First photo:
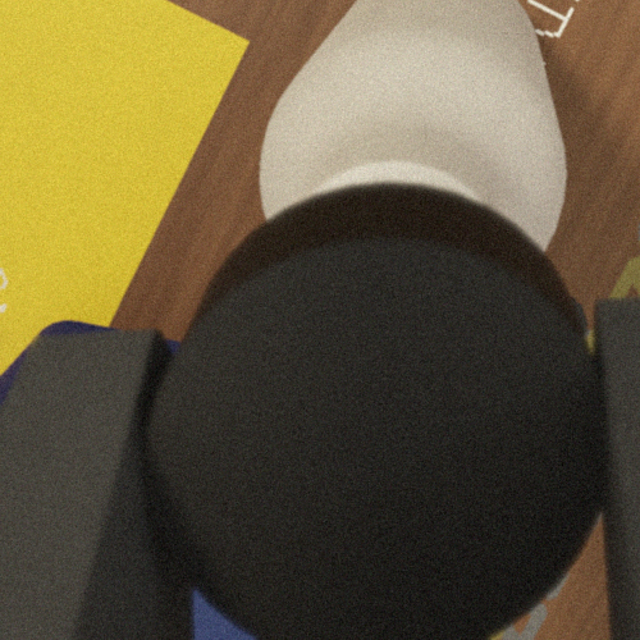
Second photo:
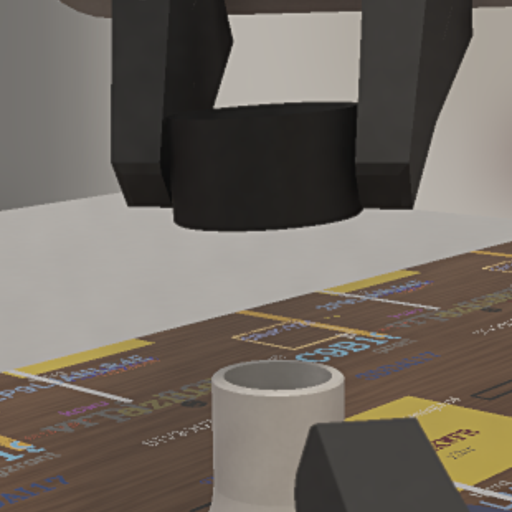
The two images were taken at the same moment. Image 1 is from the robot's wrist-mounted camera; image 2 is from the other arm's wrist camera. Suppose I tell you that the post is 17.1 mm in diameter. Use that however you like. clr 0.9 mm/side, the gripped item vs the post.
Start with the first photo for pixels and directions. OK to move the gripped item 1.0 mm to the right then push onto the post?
Not yet. That move goes the wrong way. Tilt the gripped item's rear end 3° to the left, pivoting on its leading end. Move the gripped item 1.0 mm to the left. Then push it straight on.
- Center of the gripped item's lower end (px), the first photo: [389, 370]
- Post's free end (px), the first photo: [393, 274]
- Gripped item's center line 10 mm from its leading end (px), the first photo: [386, 434]
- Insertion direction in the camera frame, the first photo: [-0.11, -0.20, 0.97]
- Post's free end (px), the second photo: [277, 375]
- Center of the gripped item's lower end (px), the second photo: [267, 216]
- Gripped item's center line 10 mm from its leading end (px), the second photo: [263, 137]
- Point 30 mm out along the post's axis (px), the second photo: [274, 142]
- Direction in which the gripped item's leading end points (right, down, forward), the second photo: [0.07, 0.98, 0.19]
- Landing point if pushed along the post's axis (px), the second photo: [270, 375]
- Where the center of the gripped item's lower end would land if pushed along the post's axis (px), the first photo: [407, 273]
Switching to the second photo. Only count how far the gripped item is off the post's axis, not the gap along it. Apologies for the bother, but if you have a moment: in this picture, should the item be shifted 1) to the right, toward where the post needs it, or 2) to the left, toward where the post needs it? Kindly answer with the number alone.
1
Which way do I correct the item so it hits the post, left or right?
right
